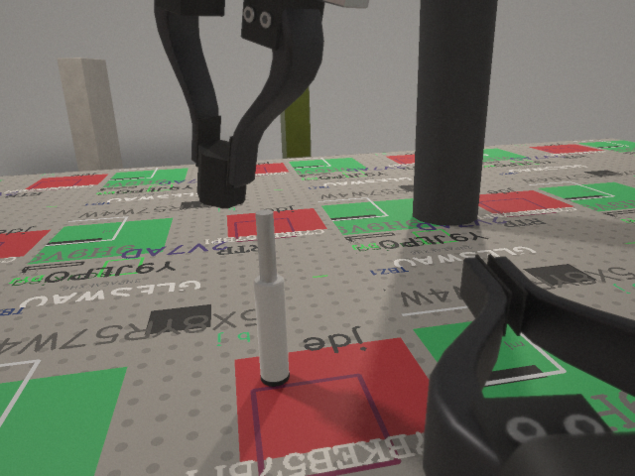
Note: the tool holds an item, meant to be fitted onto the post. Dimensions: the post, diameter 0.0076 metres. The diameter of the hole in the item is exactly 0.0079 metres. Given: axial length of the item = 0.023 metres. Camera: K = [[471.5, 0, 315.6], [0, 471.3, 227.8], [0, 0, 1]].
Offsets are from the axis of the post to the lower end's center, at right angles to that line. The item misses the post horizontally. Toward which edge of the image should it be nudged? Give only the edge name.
right

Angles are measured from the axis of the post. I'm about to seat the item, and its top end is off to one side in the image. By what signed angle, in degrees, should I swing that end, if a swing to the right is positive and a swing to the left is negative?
-9°

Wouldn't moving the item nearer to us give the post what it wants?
Yes

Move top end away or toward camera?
away

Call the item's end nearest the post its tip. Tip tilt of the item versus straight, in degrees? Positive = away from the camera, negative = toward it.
+14°
